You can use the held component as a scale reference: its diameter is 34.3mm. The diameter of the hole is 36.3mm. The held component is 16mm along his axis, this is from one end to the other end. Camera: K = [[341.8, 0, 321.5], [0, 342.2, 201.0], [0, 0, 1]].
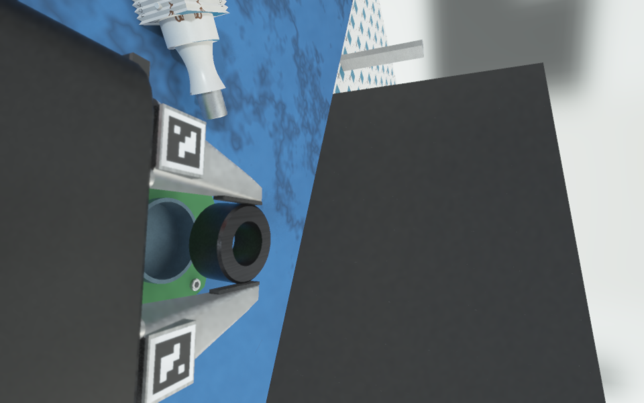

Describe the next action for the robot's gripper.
Tilt the held component's tail end 3° up in the image and 5° away from the camera, pivoting on its leading end. Move the held component 4.0 mm toward the camera. Then guide it straight in.
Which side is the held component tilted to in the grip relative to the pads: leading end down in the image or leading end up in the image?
Up
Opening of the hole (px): (168,240)
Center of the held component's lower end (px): (219,240)
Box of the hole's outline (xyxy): [134, 201, 196, 279]
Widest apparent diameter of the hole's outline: 78 px
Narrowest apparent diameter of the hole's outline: 61 px
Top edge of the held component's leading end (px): (223,203)
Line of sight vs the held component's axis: 46°
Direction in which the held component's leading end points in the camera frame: [-0.88, -0.02, 0.47]
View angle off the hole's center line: 44°
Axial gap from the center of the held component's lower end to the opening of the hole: 26.5 mm
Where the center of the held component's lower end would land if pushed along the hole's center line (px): (175,239)
